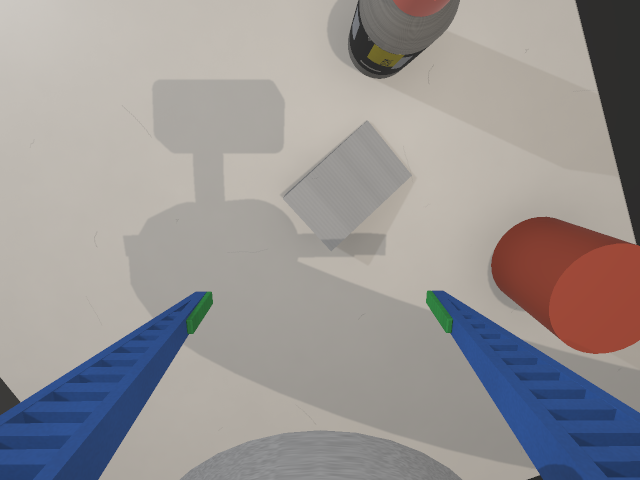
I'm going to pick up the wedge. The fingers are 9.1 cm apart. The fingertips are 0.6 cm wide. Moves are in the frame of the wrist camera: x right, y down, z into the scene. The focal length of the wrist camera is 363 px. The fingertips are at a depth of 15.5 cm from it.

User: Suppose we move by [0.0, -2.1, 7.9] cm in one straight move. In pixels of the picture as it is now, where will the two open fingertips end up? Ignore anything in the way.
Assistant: [248, 244] and [389, 244]

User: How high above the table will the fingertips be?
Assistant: 4.2 cm

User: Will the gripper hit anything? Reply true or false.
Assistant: false
